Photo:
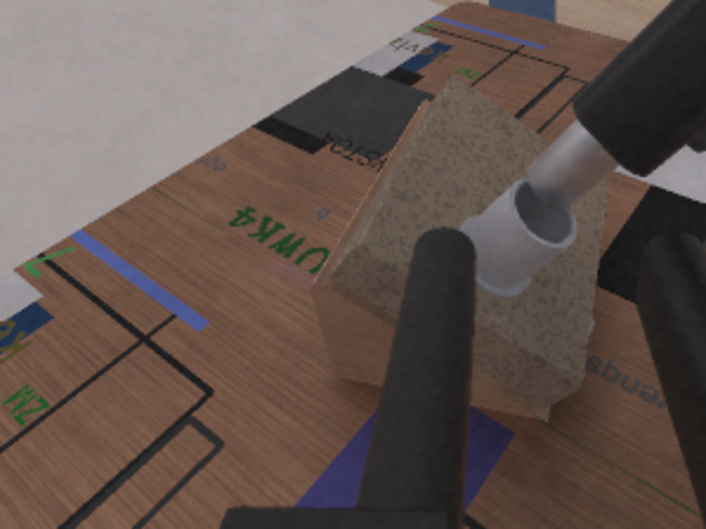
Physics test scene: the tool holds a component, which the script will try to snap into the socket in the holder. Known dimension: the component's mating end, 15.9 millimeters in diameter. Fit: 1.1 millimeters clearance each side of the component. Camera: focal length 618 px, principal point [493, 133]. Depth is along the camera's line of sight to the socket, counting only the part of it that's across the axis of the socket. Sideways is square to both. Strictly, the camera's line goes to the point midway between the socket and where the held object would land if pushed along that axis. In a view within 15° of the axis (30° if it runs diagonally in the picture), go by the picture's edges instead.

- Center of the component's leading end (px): [548, 187]
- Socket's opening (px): [544, 211]
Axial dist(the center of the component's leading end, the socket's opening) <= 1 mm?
Yes
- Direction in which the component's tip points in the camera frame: [-0.59, 0.63, 0.51]
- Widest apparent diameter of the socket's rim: 69 px
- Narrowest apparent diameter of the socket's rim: 42 px
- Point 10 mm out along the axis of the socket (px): [567, 191]
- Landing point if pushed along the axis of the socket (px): [546, 189]
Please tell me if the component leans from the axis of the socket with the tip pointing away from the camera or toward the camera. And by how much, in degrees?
Toward, 6°
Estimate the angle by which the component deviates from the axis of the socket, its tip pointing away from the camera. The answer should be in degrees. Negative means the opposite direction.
-6
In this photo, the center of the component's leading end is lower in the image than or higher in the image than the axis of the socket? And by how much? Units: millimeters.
Higher, 4 mm
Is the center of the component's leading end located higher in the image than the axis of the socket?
Yes
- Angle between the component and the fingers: 2°
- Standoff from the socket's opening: 1 mm
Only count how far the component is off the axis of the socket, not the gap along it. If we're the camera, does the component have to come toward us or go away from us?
toward us
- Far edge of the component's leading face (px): [559, 178]
